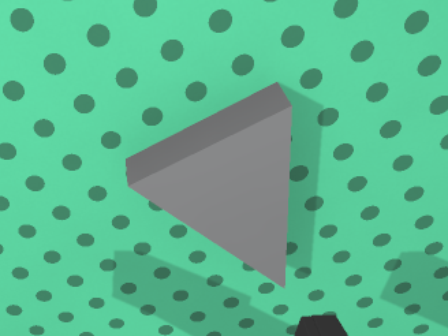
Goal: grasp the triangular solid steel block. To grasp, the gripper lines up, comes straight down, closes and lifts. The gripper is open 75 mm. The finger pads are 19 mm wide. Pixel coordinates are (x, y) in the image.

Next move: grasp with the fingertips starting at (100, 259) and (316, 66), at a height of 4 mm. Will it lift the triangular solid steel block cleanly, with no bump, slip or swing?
Yes.
